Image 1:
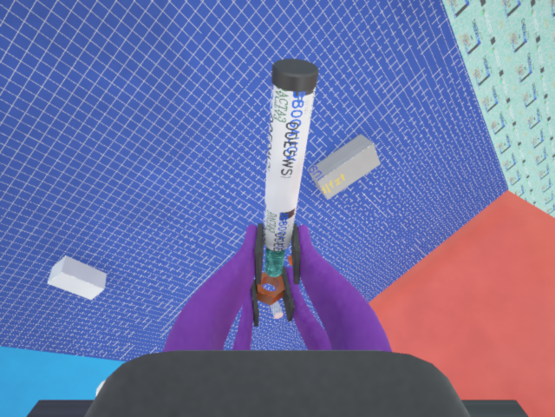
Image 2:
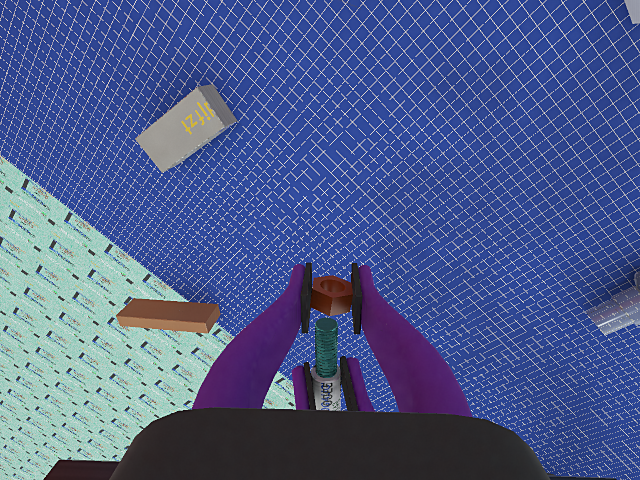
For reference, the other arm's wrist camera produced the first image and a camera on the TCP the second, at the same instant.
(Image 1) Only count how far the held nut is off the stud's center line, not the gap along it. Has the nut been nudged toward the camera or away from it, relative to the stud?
Toward it
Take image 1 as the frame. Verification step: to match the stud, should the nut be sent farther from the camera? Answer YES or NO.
YES
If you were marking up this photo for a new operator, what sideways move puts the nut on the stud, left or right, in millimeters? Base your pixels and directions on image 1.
Right, 0.9 mm
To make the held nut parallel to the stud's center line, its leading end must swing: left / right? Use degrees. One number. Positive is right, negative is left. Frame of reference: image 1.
-7
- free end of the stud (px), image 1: [273, 269]
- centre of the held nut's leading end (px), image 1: [270, 283]
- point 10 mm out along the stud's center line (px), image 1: [272, 279]
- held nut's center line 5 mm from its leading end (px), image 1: [268, 288]
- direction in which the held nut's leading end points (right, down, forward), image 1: [0.20, -0.72, -0.66]
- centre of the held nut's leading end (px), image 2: [329, 303]
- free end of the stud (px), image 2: [326, 323]
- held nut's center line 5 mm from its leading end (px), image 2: [331, 293]
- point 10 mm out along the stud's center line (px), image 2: [326, 303]
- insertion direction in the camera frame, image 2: [0.00, 0.93, 0.36]
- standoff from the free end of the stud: 10.7 mm
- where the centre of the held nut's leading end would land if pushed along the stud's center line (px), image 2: [329, 325]
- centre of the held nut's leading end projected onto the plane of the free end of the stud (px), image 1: [271, 272]
